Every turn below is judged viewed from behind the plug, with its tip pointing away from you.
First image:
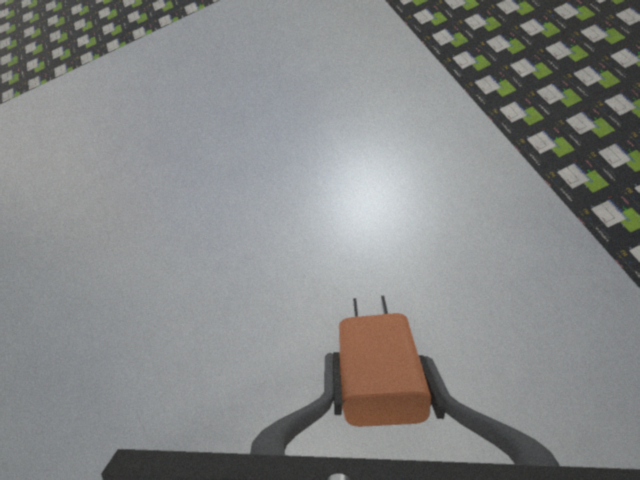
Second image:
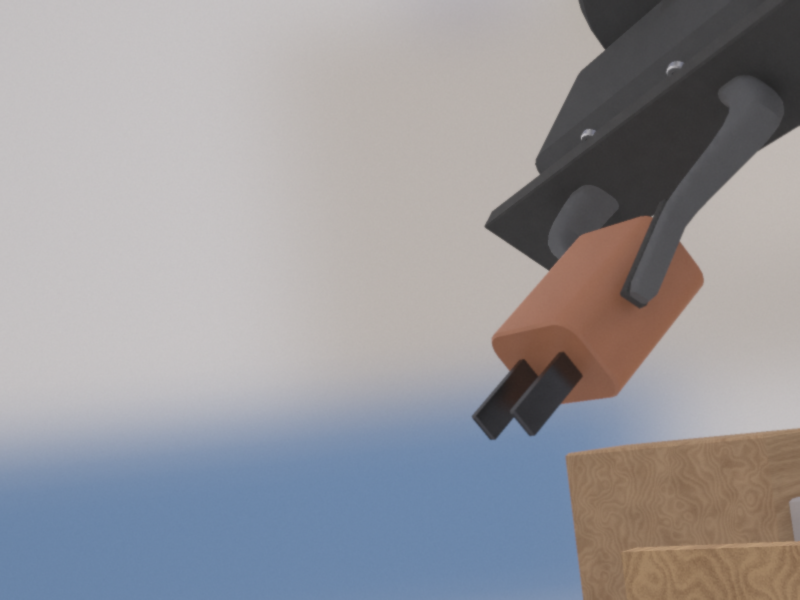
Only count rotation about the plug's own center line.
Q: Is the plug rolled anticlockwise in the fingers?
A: yes

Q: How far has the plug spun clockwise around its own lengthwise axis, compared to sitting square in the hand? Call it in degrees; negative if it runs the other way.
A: -10

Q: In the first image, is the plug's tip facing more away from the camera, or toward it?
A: away
